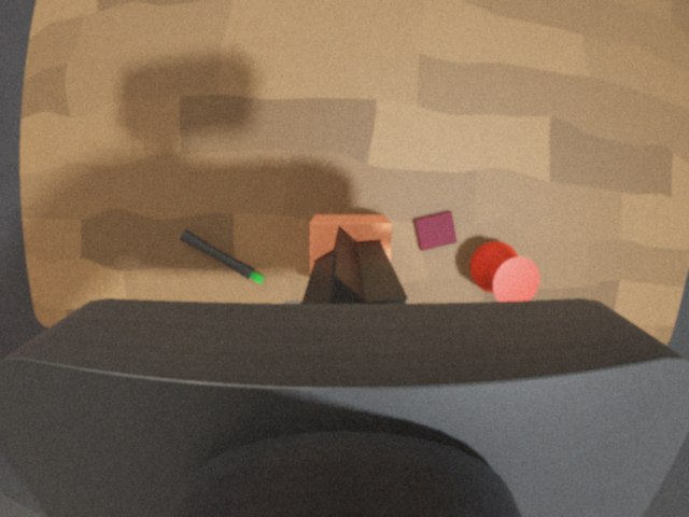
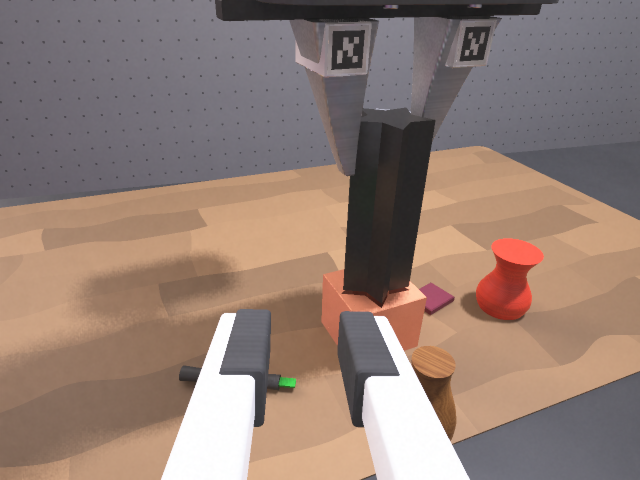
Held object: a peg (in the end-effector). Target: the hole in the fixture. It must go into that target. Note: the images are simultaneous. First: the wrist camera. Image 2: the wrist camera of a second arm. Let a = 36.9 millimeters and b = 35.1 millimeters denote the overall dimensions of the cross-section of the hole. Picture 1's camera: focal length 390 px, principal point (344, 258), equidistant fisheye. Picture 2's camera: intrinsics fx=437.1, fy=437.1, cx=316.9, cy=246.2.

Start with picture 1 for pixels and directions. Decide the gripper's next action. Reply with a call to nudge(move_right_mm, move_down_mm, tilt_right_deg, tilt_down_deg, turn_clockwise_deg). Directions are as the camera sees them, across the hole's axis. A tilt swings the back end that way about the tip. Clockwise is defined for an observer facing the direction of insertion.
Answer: nudge(0.0, -0.2, 0, 0, 0)
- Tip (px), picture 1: (350, 262)
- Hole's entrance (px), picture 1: (350, 261)
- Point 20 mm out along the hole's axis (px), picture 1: (351, 271)
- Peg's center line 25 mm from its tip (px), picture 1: (351, 275)
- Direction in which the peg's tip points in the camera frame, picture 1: [0.00, -0.23, 0.97]
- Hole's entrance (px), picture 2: (373, 284)
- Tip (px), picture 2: (373, 281)
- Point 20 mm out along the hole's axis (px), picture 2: (376, 253)
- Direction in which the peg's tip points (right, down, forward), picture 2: [-0.02, 0.85, 0.53]
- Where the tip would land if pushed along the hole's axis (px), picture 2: (373, 285)
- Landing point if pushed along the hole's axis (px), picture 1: (350, 261)

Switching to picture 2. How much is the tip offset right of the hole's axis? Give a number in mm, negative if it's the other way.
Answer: 0.1
